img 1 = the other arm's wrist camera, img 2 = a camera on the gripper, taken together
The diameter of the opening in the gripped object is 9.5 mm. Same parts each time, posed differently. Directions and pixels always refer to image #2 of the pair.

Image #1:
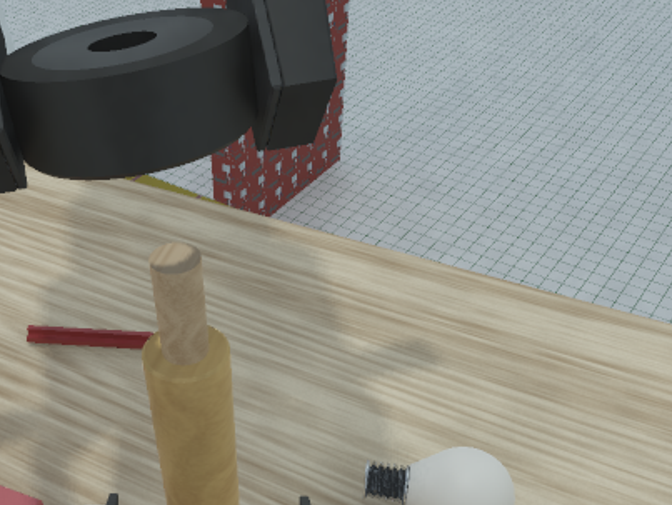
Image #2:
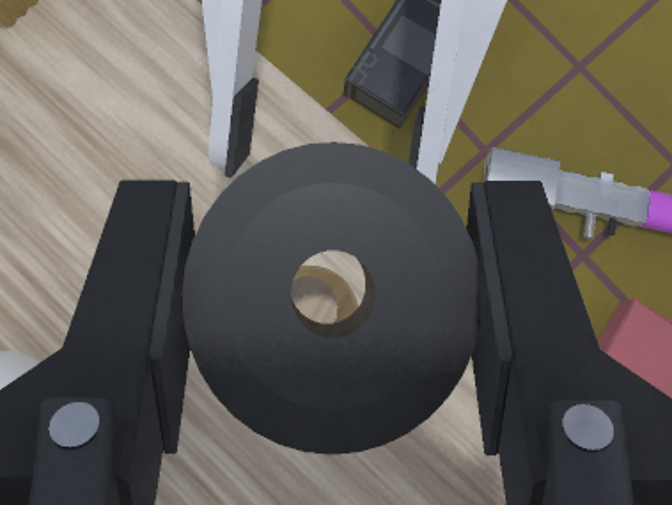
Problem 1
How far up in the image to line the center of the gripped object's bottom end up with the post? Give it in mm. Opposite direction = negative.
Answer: -1
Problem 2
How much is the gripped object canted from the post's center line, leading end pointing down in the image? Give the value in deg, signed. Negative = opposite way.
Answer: -10
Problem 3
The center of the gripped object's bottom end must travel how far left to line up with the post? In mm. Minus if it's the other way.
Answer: +3
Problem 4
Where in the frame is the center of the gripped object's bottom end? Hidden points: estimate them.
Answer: (327, 283)
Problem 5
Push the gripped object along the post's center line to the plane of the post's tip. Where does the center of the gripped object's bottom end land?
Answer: (327, 298)
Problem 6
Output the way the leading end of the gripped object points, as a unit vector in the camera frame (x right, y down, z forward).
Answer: [-0.04, 0.20, 0.98]

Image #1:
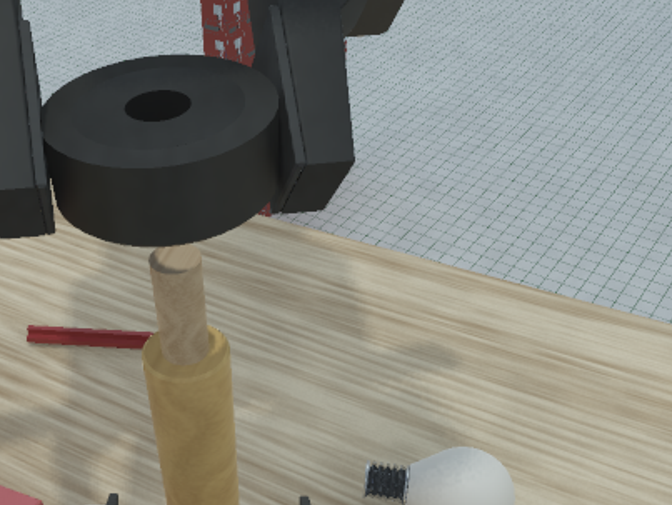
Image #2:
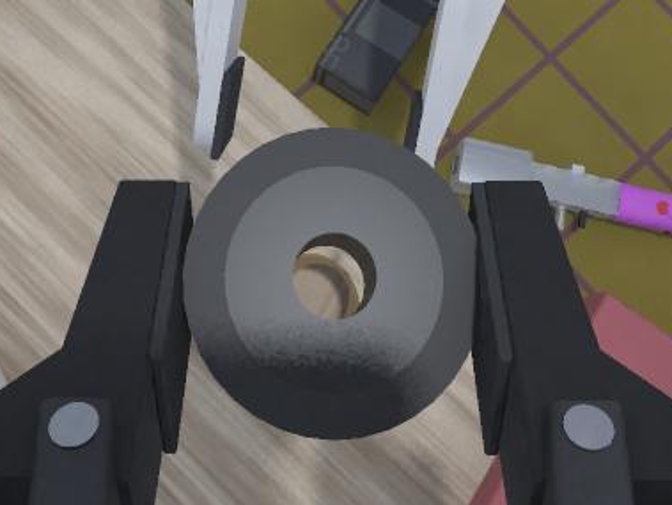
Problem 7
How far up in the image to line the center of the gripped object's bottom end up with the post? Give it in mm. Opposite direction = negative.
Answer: 0
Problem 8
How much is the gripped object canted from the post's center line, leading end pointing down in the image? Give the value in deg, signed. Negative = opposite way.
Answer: 0
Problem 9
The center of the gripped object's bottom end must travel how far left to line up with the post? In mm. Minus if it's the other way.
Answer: 0
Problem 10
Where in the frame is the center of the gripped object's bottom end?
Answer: (325, 285)
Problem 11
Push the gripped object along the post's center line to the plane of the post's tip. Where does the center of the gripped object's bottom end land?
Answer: (317, 294)
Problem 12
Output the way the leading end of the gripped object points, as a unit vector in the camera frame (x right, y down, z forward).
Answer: [-0.07, 0.36, 0.93]

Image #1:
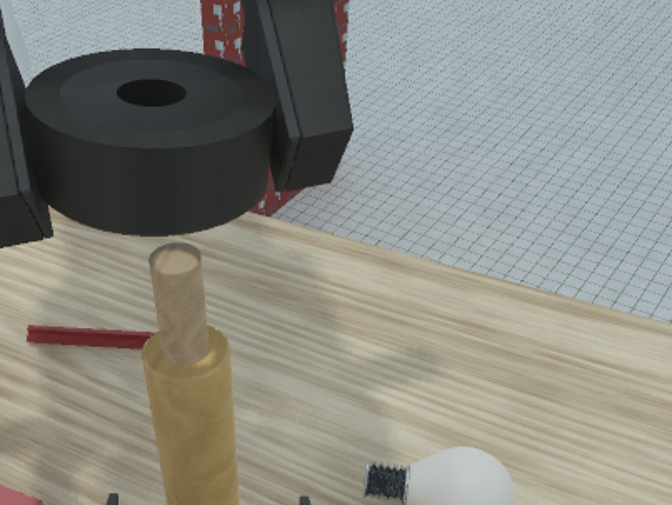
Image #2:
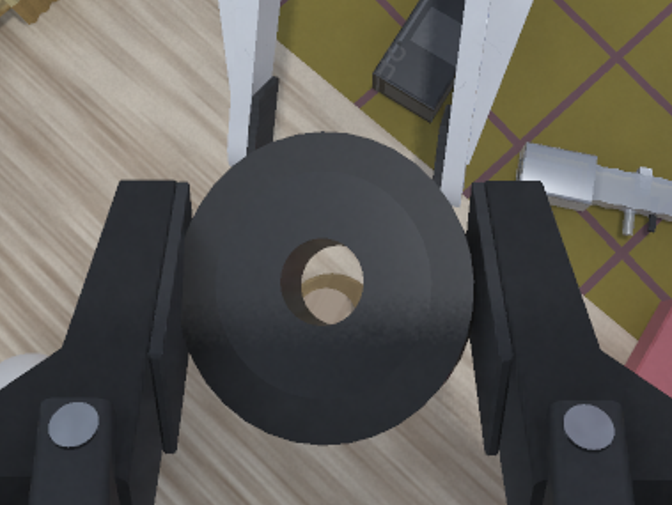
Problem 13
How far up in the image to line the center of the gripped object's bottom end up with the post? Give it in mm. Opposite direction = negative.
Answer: -3
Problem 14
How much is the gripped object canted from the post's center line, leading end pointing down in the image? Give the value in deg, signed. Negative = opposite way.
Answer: -2
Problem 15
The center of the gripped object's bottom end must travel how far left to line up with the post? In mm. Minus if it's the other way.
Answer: +2
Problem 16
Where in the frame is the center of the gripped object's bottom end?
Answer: (338, 285)
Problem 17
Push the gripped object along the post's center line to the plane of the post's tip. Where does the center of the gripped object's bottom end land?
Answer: (342, 294)
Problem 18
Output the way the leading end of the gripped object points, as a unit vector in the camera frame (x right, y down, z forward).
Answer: [0.17, 0.30, 0.94]

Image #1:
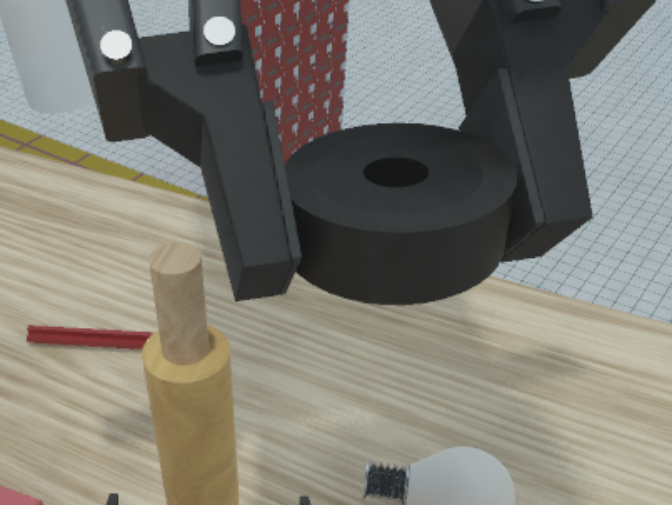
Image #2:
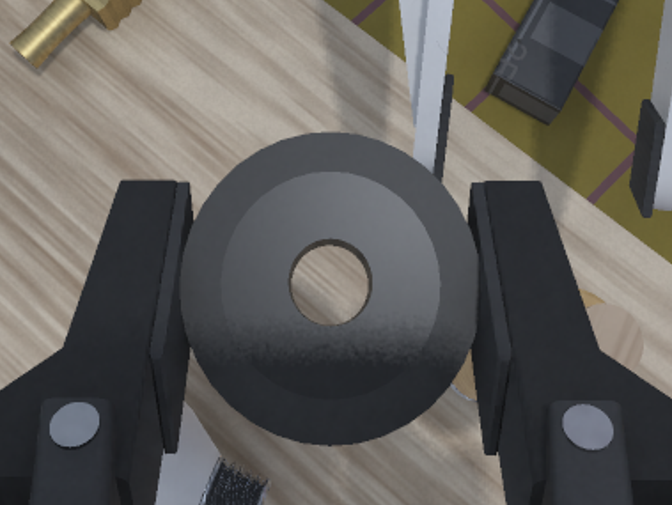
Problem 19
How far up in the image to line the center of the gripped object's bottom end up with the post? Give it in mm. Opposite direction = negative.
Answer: -6
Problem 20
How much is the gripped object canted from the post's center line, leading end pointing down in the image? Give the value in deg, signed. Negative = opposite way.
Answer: -4
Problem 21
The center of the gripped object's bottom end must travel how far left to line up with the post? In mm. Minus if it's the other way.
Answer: -34
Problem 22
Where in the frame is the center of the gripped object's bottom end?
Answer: (329, 284)
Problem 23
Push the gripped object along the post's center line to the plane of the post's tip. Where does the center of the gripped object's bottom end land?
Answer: (329, 285)
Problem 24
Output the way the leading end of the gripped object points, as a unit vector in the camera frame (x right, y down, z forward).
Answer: [0.01, 0.30, 0.95]
